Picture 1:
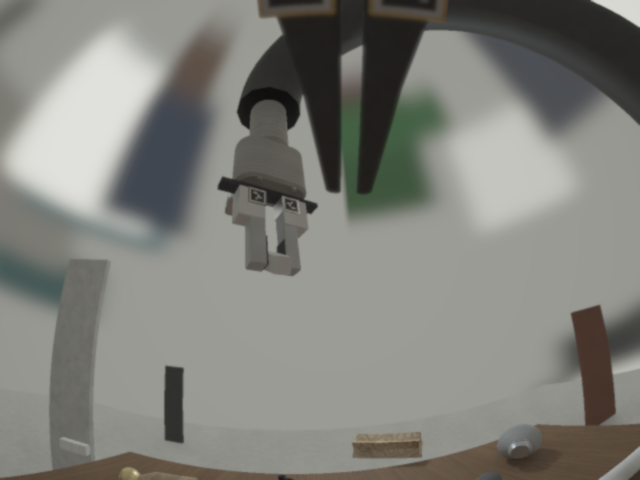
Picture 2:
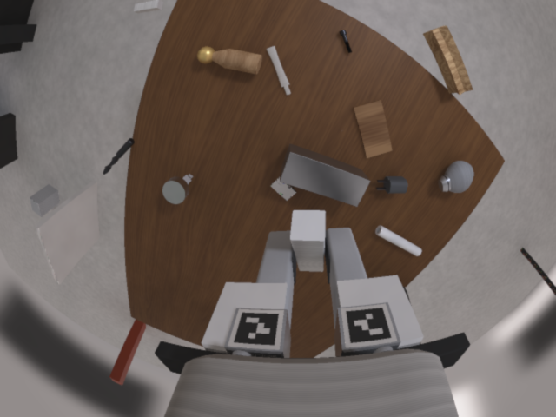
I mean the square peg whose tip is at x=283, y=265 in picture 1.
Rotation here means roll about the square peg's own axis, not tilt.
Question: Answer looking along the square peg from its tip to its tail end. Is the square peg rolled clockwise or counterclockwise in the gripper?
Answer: counterclockwise
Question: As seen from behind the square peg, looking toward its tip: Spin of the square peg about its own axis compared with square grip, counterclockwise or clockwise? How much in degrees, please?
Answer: clockwise, 5 deg
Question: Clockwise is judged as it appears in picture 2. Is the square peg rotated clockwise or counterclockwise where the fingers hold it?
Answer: clockwise
